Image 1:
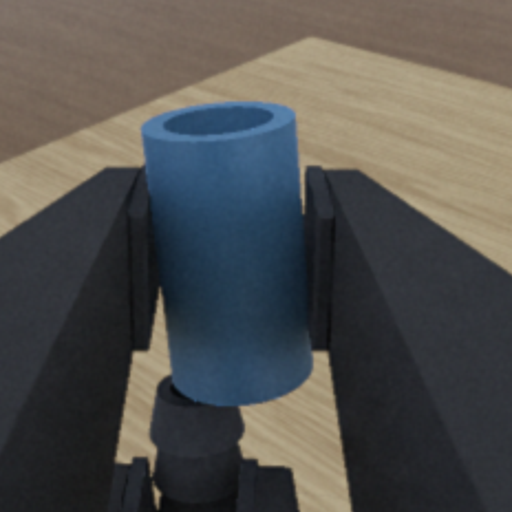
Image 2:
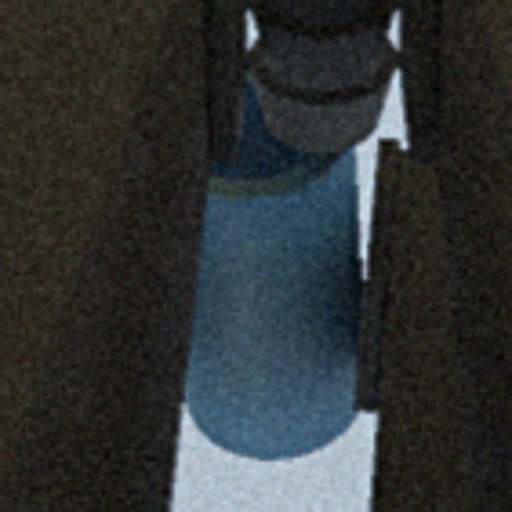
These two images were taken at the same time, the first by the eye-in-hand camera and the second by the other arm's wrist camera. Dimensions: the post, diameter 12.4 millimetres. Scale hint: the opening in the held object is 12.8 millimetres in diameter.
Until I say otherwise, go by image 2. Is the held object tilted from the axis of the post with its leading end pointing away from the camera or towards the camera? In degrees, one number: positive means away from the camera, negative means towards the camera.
+0.1
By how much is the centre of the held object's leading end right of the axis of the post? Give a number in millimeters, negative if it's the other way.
-6.1
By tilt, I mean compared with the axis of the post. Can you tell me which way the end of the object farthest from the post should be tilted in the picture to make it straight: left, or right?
Left
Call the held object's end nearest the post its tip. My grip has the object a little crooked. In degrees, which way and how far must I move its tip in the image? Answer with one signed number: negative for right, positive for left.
-2.9°
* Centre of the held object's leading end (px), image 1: (242, 370)
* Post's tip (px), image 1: (194, 386)
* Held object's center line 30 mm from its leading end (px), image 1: (220, 139)
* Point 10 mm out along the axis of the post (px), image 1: (190, 314)
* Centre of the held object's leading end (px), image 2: (251, 129)
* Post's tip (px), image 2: (323, 115)
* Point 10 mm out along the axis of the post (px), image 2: (323, 202)
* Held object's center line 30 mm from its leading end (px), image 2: (274, 368)
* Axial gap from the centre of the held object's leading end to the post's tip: 2.1 mm
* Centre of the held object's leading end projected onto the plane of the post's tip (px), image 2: (250, 110)
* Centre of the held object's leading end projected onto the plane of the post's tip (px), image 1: (243, 384)
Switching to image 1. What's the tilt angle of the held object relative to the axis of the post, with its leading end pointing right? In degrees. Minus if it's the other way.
+2.8
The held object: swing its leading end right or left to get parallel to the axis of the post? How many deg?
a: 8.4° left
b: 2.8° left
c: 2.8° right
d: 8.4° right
b
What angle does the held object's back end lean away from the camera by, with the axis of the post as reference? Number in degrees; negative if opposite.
+0.3
